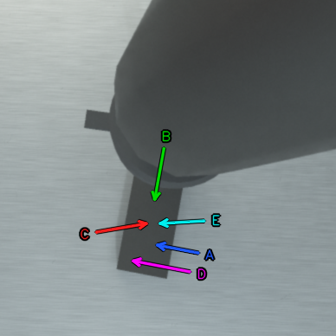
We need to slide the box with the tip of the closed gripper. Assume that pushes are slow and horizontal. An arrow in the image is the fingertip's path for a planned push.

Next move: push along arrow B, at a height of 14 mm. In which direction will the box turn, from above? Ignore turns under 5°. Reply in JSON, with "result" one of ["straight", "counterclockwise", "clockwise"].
{"result": "straight"}
